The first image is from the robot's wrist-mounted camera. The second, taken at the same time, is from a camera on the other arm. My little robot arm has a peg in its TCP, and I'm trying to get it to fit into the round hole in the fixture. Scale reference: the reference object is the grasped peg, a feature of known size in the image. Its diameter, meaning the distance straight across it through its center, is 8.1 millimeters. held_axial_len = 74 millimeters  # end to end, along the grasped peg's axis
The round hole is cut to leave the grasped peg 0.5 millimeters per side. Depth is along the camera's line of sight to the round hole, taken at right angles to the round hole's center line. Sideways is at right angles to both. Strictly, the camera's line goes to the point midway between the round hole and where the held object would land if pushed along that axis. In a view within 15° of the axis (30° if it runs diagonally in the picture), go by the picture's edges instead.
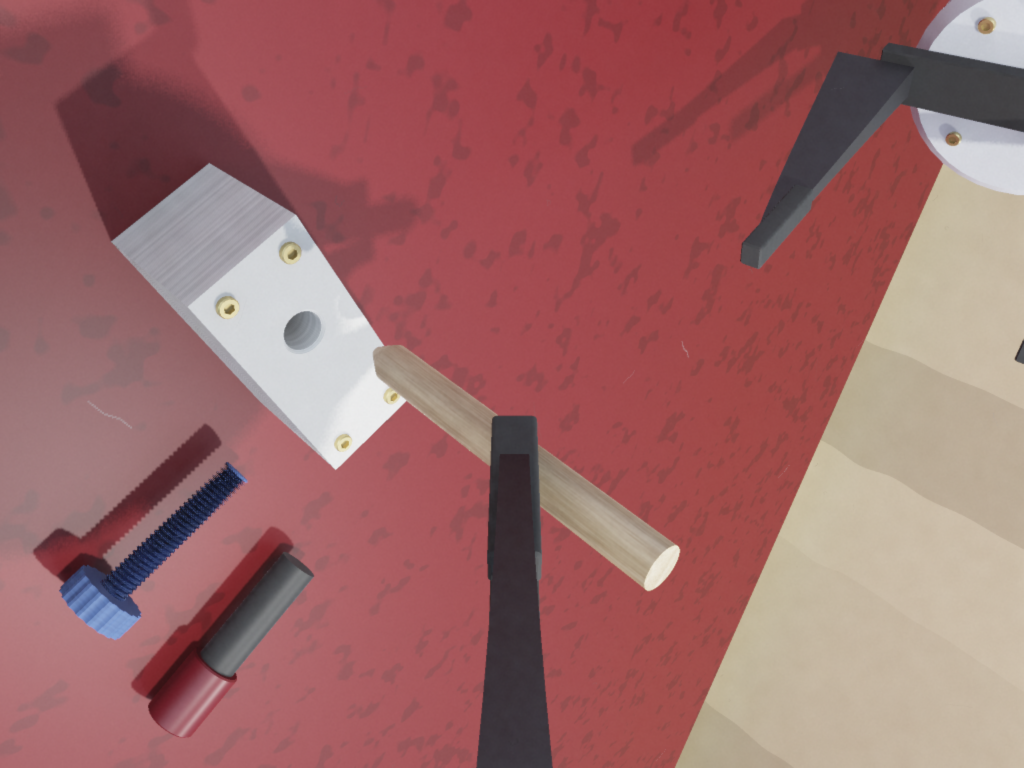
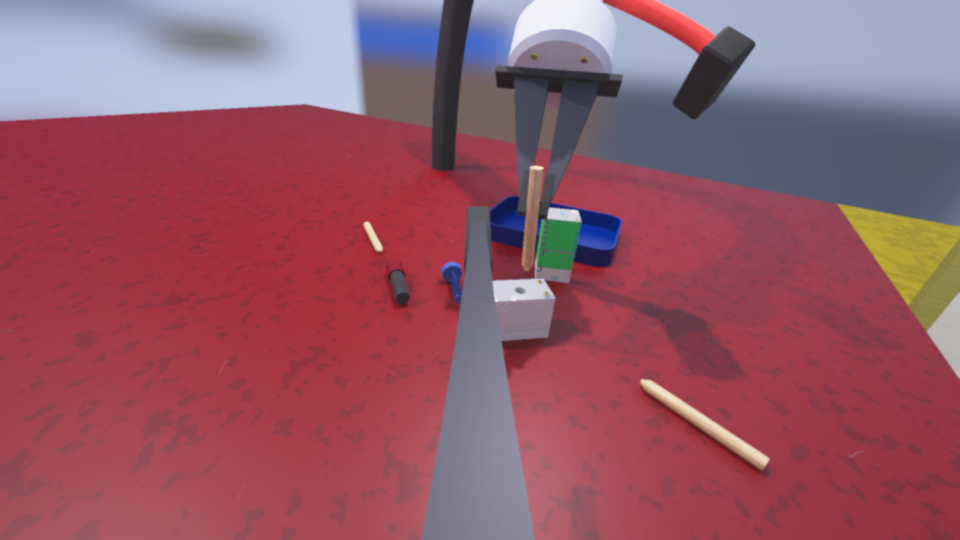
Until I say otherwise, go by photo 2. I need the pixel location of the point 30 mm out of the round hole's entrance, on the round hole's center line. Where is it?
(525, 255)
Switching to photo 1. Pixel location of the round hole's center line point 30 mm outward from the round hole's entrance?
(385, 392)
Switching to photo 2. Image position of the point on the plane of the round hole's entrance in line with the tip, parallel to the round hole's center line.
(523, 294)
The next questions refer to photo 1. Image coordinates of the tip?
(377, 352)
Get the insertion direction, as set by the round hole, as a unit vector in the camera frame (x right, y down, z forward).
[-0.68, -0.43, 0.60]
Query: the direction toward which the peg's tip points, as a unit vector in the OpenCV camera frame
[-0.68, -0.47, 0.57]
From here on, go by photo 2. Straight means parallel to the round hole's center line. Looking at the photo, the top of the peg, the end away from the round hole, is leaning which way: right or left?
left
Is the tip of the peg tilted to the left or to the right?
The tip is tilted to the right.
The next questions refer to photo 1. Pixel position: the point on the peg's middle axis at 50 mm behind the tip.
(551, 484)
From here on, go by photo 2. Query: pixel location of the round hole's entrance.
(520, 290)
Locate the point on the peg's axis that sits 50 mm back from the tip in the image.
(533, 204)
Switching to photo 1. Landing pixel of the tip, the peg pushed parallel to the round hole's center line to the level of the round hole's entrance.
(322, 313)
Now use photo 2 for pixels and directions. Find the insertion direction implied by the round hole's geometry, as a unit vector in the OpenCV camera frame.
[-0.06, 0.87, 0.48]
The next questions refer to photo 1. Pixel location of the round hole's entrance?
(304, 331)
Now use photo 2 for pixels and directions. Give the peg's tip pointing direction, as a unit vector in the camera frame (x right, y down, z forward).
[-0.02, 0.88, 0.47]
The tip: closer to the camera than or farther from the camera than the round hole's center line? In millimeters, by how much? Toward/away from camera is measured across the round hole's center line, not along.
Closer, 5.1 mm
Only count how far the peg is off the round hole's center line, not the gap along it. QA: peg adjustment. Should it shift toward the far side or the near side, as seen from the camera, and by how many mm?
Far side, 5.1 mm
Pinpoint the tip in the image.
(526, 270)
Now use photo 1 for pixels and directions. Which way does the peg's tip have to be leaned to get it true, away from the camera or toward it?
Away
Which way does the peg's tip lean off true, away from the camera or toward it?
Toward
